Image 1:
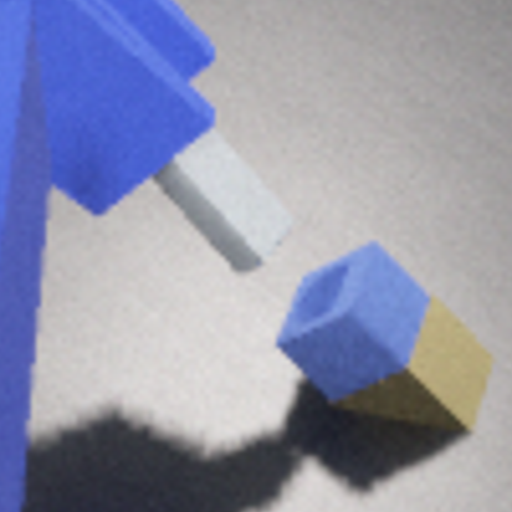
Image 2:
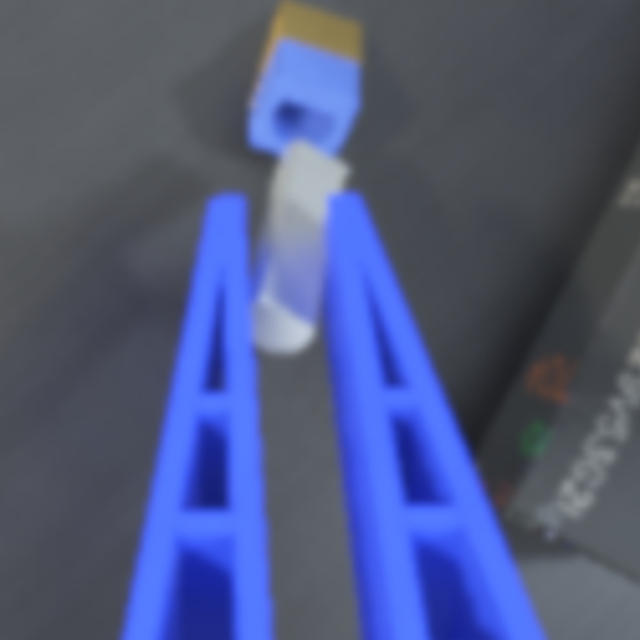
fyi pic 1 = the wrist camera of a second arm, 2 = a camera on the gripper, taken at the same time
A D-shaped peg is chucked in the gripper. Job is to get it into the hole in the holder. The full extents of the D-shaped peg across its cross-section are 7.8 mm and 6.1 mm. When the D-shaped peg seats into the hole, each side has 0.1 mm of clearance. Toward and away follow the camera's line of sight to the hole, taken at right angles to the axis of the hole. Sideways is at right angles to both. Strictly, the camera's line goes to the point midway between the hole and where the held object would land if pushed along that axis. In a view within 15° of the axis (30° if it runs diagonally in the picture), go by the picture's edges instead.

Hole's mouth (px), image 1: (325, 293)
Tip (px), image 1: (267, 248)
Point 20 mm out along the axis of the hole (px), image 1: (190, 157)
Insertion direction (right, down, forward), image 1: [0.66, 0.69, 0.31]
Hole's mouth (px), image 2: (303, 122)
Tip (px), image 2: (313, 164)
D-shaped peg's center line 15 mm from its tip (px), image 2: (295, 241)
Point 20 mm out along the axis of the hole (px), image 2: (298, 222)
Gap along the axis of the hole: 8.1 mm
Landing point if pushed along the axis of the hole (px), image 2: (314, 125)
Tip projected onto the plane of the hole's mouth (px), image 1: (321, 302)
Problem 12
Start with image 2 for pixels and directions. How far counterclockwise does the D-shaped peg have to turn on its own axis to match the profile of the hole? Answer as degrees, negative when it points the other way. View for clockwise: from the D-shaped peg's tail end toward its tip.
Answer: 11
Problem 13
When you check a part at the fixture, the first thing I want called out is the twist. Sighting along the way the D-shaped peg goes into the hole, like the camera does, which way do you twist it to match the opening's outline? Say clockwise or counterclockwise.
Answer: counterclockwise
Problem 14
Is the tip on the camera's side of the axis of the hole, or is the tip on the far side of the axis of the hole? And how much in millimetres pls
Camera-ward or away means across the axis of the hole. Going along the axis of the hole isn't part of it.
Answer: 0.4 mm to the far side
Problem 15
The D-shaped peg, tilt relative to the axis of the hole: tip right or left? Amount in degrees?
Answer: 6° right
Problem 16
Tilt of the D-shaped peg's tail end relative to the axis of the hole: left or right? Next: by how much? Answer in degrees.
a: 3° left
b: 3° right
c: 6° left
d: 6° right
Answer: c
